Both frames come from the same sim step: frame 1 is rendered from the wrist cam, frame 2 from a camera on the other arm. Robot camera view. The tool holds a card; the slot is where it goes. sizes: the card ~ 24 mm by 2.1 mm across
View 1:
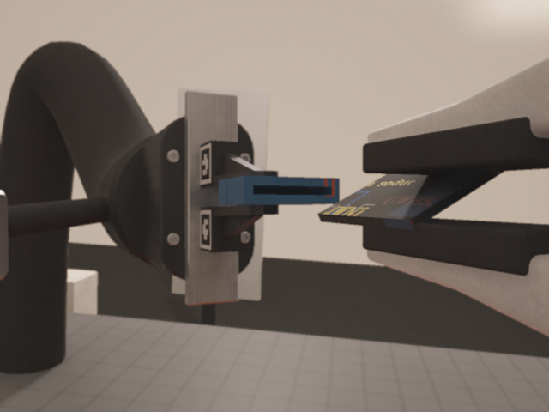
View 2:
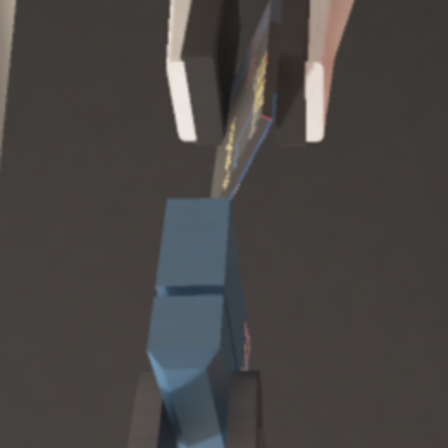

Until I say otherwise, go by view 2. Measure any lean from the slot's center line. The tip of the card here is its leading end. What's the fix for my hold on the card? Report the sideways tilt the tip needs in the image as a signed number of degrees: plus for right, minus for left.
2°
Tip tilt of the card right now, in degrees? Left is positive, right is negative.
+2°
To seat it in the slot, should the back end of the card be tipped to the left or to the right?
left
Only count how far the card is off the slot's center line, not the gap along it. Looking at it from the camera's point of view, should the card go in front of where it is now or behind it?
front
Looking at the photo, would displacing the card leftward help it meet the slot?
Yes
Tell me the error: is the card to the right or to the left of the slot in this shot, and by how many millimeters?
To the right, 2.6 millimeters
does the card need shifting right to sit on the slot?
no
